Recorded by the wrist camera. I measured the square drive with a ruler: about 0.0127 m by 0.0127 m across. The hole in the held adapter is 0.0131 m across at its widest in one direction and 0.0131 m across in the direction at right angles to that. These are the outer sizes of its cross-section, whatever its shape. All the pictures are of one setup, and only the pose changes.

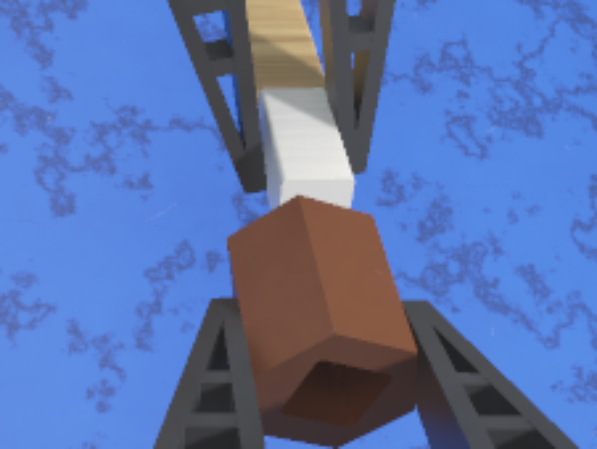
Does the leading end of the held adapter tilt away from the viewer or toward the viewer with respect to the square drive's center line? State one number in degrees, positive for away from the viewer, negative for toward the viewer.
-3
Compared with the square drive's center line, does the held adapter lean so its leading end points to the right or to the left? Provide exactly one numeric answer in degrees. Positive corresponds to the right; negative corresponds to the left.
0
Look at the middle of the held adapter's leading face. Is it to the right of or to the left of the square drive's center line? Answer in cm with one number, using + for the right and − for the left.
-0.4
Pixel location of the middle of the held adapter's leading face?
[300, 255]
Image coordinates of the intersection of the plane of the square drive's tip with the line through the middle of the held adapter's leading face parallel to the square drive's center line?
[289, 210]

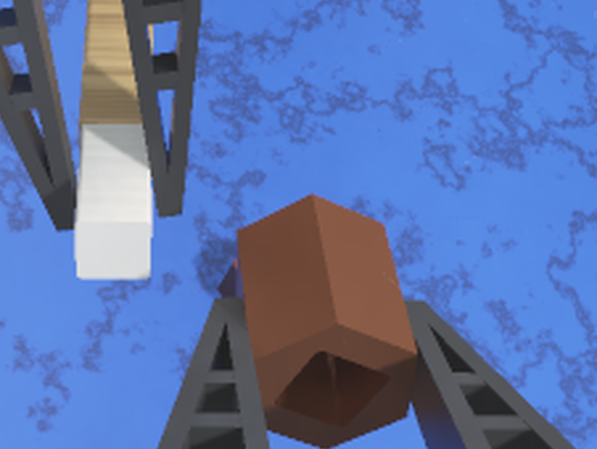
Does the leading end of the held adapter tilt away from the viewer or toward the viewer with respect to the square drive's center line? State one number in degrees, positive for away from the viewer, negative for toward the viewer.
0
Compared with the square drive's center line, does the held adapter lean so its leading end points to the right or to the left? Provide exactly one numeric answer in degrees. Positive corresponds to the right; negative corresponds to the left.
-1
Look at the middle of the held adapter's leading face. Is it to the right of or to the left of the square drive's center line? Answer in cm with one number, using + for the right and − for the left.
3.3
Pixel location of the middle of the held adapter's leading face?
[308, 258]
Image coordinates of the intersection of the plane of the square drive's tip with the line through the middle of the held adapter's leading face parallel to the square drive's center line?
[306, 249]

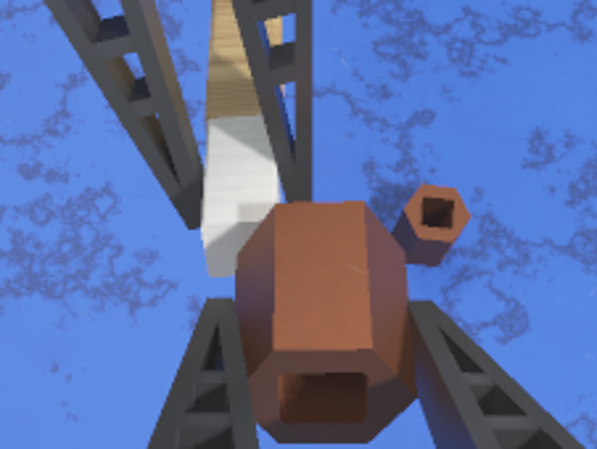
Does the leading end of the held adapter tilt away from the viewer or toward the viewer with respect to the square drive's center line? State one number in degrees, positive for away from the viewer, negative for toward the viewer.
-2
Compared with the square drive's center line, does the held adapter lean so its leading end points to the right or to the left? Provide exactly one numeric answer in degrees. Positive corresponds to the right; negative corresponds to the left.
1
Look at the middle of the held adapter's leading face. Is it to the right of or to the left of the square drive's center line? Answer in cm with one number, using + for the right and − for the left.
1.3
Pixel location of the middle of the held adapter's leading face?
[319, 252]
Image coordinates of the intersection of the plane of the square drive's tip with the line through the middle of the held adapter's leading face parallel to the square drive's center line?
[319, 247]

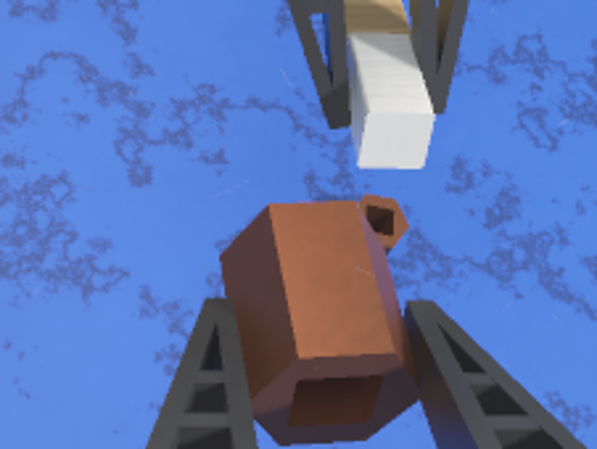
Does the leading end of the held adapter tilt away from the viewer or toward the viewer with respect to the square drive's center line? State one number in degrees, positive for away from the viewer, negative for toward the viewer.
-9
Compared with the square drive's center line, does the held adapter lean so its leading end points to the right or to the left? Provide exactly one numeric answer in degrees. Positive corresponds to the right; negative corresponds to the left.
-2
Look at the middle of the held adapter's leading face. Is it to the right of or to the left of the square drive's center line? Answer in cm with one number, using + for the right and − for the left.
-2.0
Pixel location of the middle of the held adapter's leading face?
[301, 250]
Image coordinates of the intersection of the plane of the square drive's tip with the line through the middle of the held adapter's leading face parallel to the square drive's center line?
[284, 137]
